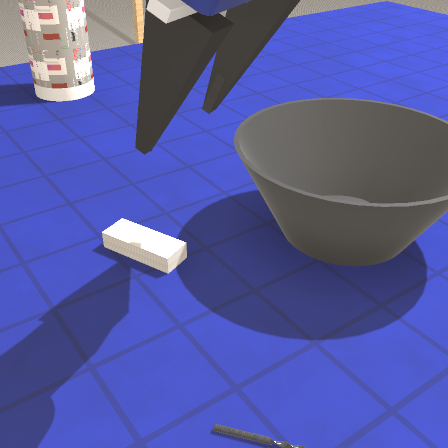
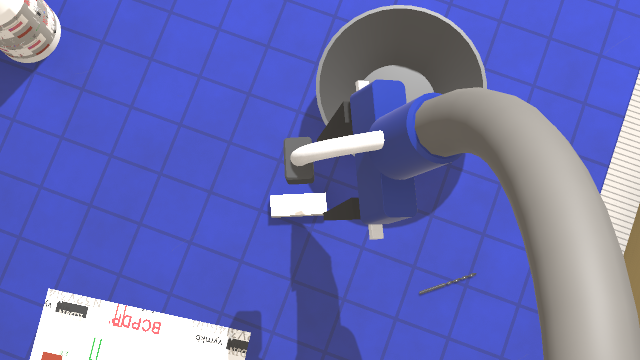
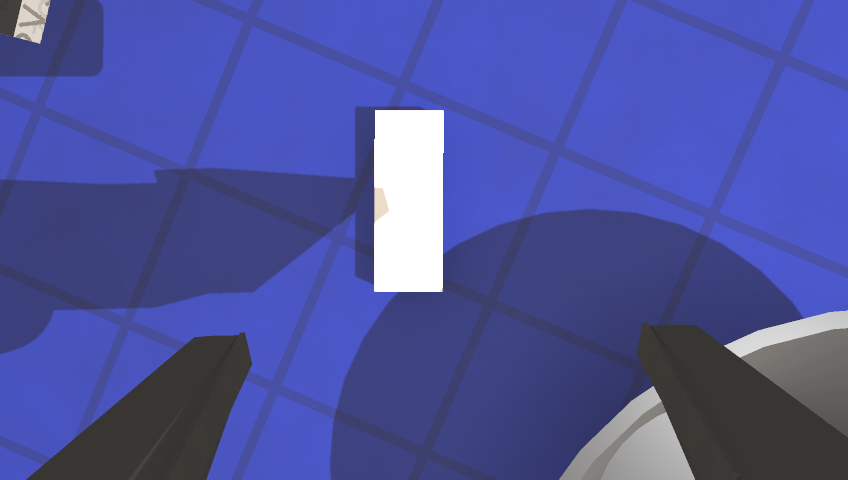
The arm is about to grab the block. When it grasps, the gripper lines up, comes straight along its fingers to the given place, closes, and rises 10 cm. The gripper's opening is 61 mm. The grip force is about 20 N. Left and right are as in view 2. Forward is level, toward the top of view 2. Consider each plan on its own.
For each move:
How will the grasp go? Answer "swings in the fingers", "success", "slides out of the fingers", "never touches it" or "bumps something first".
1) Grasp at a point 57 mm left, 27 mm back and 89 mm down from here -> slides out of the fingers
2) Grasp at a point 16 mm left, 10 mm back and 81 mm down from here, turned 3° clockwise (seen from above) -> bumps something first
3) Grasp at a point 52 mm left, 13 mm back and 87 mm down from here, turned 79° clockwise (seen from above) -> bumps something first
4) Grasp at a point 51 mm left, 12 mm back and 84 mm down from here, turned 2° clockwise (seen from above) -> success
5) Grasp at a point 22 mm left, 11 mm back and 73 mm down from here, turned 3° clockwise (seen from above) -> never touches it
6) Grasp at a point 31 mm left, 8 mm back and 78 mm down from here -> never touches it
